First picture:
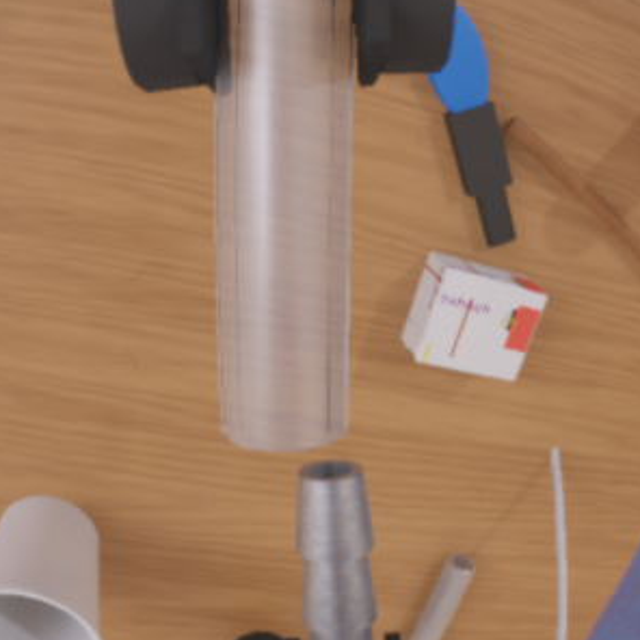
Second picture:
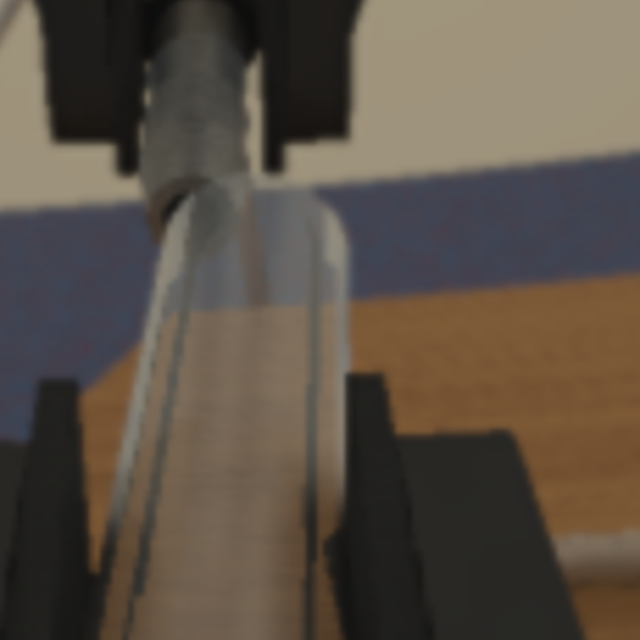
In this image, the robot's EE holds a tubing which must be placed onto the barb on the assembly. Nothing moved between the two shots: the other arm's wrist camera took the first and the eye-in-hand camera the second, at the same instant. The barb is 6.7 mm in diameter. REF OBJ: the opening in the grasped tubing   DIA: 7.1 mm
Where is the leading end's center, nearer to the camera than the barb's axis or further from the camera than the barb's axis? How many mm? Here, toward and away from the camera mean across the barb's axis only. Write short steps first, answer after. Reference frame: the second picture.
The second picture: leading end at (255, 254), barb at (192, 218)
The first picture: leading end at (284, 431), barb at (330, 470)
Let g be the gap along the axis, d the offset away from the second picture's camera, and s the offset to the right in the second picture
s ≈ 3.5 mm
In the second picture it looks 1.8 mm out along the axis: 0.44 g + 0.9 d - 0.03 s = 1.8
In the first picture it looks 3.3 mm out along the axis: 0.94 g + 0.35 d + 0.01 s = 3.3
Solving: g = 3.3 mm, d = 0.5 mm
Answer: 0.5 mm further
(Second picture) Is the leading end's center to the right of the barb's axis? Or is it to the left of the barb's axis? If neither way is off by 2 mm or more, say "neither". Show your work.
Leading end at (255, 254), barb at (192, 218)
Gap along the axis ≈ 3.2 mm
Pushed straight on, it lands at (254, 228)
Its miss has a component of 62.5 px to the right
Scale that way ≈ 17.97 px/mm
Offset = 62.5 / 17.97 = 3.5 mm
Answer: Right
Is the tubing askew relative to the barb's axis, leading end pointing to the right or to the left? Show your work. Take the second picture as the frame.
Leading end at (255, 254)
30 mm back along its center line: (225, 572)
If it were straight, that would be at (266, 594)
The difference has a component of 41.3 px to the left
At about 25.31 px/mm, that's 41.3 / 25.31 = 1.6 mm
Its rear end leans asin(1.6 / 30) = 3° that way, so its leading end points to the right
Answer: Right
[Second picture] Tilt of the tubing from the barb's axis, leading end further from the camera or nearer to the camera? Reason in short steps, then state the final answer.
If it were straight, the tubing would be seen about 27° from end-on
It's seen about 25° from end-on
Its rear end leans 27 - 25 = 2° nearer to the camera, so its leading end points further from the camera
Answer: Further
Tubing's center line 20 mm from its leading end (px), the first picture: (283, 173)
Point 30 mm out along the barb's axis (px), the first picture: (312, 82)
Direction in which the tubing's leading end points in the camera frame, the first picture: [-0.02, 0.95, 0.32]
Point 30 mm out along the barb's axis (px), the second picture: (180, 535)
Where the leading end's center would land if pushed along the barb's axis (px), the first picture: (287, 469)
